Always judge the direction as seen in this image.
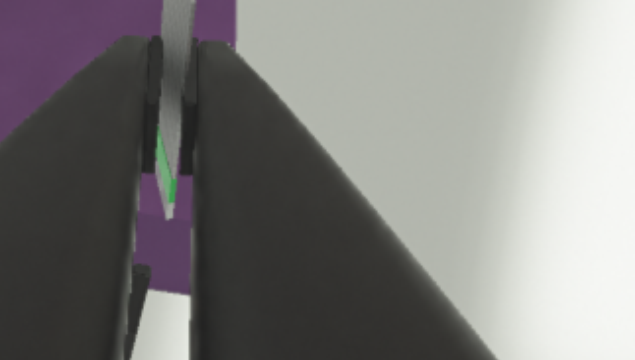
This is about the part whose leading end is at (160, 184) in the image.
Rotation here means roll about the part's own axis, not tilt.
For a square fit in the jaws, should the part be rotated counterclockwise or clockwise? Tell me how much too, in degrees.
clockwise, 14.9°

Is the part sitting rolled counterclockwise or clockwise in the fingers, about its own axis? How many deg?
counterclockwise, 14.9°
